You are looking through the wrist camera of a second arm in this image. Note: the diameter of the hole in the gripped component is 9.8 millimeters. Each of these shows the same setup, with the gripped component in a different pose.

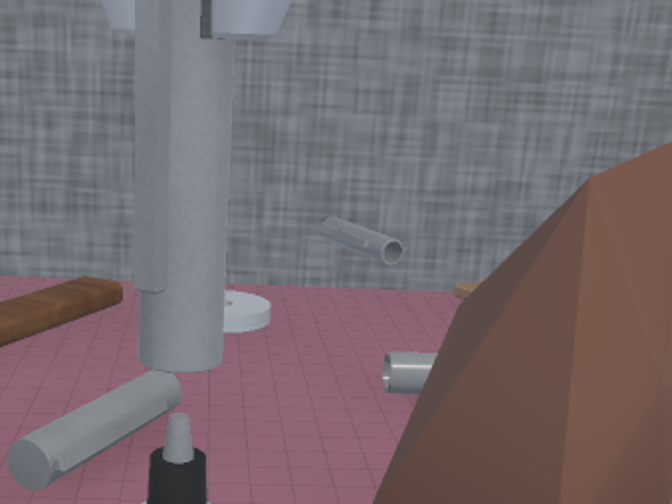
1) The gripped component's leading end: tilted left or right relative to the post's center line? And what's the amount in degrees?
0°
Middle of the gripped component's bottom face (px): (180, 360)
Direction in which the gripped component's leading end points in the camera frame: [-0.04, 0.94, 0.34]
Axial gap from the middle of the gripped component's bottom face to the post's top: 8.4 mm

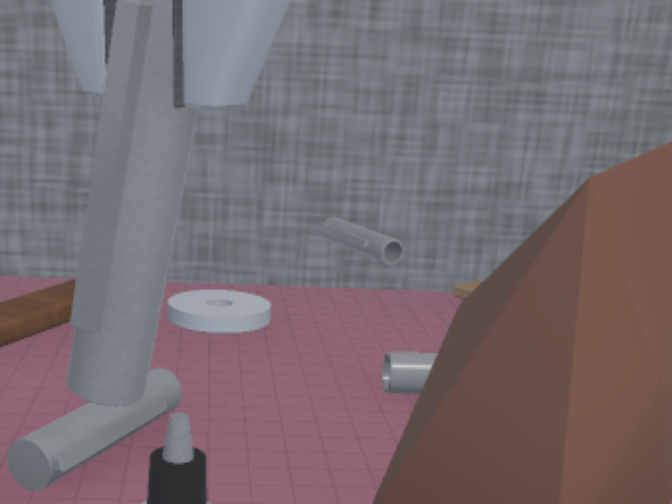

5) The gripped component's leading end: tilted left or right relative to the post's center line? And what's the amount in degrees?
9° left
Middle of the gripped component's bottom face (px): (105, 388)
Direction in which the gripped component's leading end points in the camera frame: [-0.20, 0.88, 0.42]
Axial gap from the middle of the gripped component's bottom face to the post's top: 1.2 mm

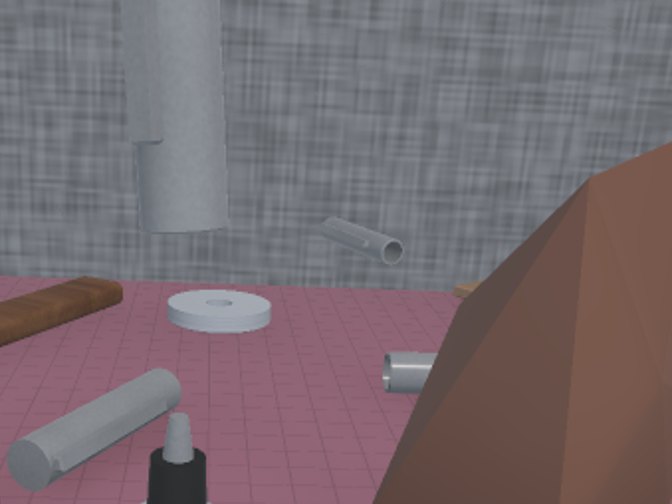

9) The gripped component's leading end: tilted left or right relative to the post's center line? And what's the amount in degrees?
4° right
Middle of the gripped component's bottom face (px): (184, 229)
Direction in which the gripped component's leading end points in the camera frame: [0.04, 0.96, 0.26]
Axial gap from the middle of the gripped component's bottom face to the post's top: 26.7 mm

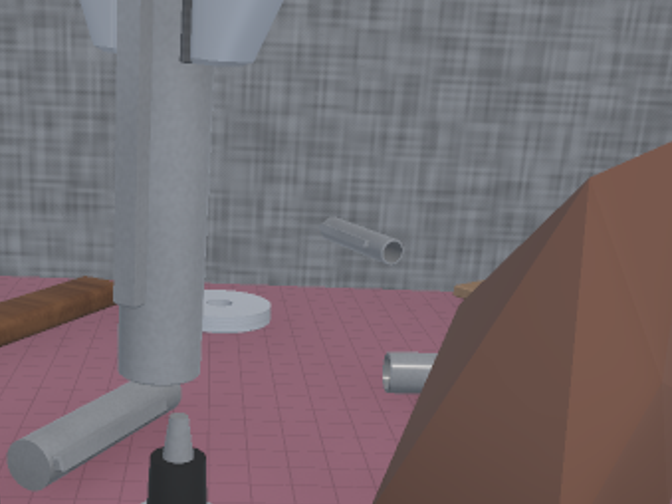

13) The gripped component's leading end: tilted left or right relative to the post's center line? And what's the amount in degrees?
1° left
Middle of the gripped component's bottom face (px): (159, 372)
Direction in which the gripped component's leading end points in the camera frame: [-0.06, 0.94, 0.35]
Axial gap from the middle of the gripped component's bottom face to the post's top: 5.7 mm

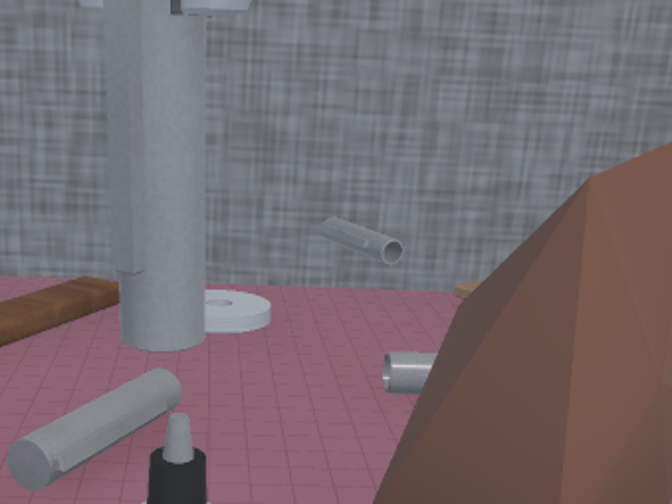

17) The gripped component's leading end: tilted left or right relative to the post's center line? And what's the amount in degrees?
2° right
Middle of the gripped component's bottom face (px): (163, 338)
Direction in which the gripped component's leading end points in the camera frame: [-0.01, 0.92, 0.38]
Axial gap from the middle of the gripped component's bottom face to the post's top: 10.9 mm

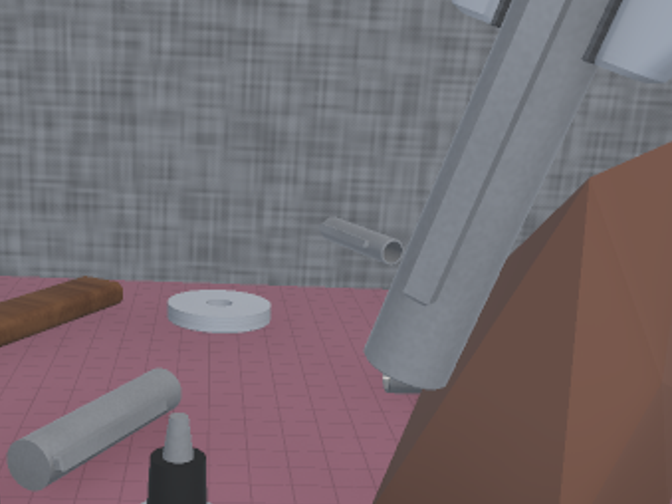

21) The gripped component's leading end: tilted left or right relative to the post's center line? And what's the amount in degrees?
16° left
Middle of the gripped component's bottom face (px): (404, 367)
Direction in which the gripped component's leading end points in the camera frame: [-0.31, 0.85, 0.44]
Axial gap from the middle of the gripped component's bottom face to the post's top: 11.0 mm

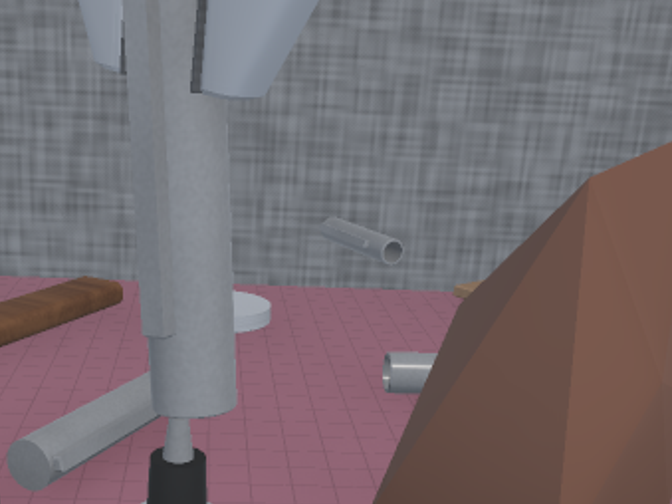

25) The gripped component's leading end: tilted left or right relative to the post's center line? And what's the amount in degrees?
4° right
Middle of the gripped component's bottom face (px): (194, 406)
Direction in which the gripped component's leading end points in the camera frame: [0.03, 0.96, 0.27]
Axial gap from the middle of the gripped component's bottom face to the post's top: 3.1 mm

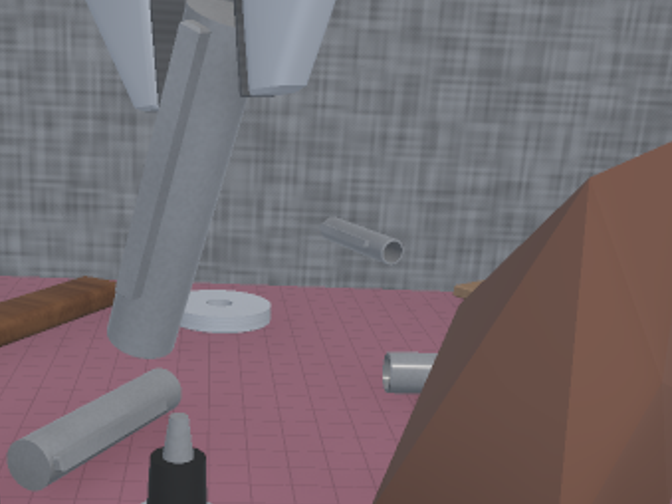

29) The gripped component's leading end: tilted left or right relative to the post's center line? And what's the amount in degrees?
12° left
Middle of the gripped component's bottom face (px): (140, 338)
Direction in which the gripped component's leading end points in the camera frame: [-0.27, 0.77, 0.57]
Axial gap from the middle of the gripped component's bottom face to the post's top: 2.1 mm
